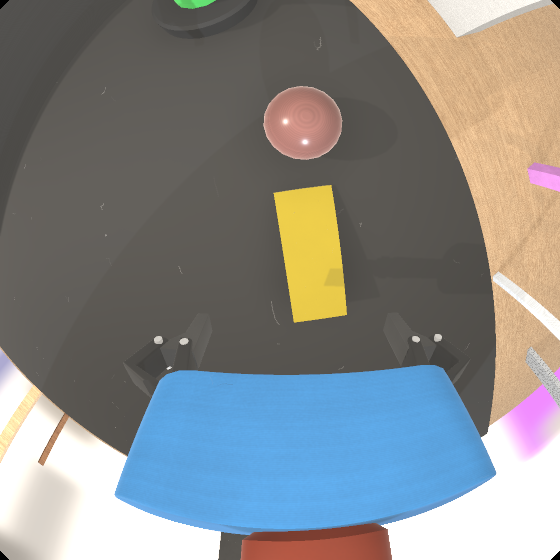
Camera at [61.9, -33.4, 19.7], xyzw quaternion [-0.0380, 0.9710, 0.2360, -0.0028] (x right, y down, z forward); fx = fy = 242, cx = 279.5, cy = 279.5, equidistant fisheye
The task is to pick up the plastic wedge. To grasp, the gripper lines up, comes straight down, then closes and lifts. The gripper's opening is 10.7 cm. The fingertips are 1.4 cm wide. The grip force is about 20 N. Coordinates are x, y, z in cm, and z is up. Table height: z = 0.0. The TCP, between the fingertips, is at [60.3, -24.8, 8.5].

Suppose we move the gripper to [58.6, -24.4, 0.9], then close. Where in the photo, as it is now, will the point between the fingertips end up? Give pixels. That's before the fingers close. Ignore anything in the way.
[313, 275]

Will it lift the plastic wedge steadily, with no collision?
Yes.

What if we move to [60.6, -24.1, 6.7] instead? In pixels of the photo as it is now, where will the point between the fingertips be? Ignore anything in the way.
[291, 315]

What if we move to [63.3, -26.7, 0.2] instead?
[261, 243]
